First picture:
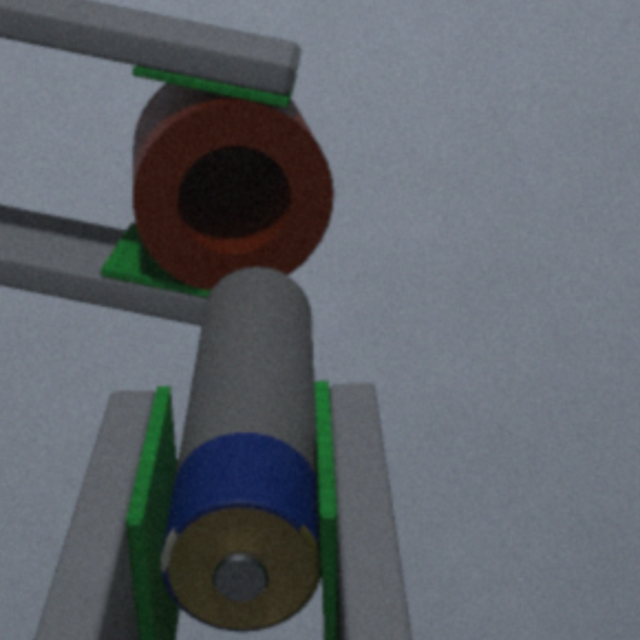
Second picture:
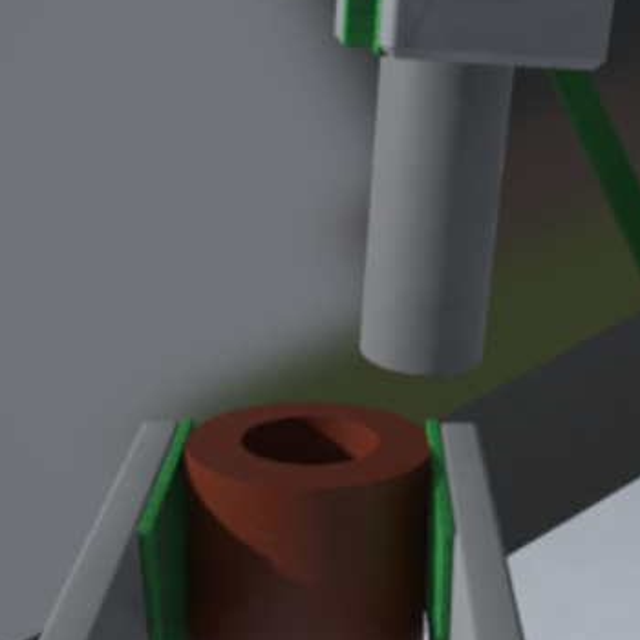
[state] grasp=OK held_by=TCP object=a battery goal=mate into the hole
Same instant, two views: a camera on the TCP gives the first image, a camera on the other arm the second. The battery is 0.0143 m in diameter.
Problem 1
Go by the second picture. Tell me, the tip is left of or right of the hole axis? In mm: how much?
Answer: 12.4 mm right
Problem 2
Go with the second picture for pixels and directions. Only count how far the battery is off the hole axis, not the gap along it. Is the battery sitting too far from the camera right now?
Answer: Yes
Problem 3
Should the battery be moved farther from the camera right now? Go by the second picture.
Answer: No
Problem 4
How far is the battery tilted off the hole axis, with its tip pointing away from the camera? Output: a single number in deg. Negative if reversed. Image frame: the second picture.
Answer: 8
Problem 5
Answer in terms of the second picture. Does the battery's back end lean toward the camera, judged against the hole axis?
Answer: Yes
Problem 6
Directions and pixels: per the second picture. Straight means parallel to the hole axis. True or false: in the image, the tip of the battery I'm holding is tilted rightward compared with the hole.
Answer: False
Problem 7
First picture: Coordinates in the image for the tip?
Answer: (258, 315)
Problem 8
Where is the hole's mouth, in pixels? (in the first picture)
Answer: (234, 200)
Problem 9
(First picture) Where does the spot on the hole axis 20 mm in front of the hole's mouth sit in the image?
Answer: (249, 256)
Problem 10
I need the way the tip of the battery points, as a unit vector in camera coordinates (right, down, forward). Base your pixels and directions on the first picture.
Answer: [0.00, -0.34, 0.94]
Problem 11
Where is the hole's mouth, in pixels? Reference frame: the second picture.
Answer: (310, 438)
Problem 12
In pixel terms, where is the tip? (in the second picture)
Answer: (420, 353)
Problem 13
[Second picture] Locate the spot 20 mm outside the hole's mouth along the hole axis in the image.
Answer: (314, 264)
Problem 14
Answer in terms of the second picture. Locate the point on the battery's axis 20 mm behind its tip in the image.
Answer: (435, 187)
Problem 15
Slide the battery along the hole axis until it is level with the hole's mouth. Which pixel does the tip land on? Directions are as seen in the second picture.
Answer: (417, 428)
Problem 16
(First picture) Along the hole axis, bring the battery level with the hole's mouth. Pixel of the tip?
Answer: (250, 287)
